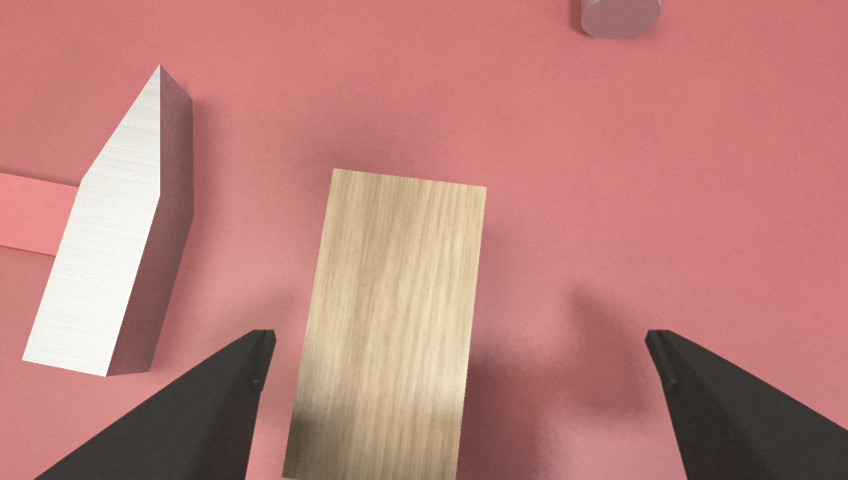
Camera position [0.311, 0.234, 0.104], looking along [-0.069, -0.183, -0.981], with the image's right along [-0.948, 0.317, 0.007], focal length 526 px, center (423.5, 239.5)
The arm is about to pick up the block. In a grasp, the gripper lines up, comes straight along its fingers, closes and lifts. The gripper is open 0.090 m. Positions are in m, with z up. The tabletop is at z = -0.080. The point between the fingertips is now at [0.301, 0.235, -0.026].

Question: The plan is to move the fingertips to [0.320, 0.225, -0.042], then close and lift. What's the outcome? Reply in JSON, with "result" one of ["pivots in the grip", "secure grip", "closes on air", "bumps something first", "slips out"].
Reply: {"result": "secure grip"}

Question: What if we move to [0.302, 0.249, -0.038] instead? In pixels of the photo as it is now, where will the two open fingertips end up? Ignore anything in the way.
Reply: [297, 387] and [641, 387]

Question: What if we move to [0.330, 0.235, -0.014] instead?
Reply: [132, 376] and [545, 376]

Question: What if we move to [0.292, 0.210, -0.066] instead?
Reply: [314, 254] and [588, 255]

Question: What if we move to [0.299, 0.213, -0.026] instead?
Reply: [260, 245] and [618, 246]

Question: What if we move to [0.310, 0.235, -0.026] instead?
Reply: [240, 345] and [611, 346]
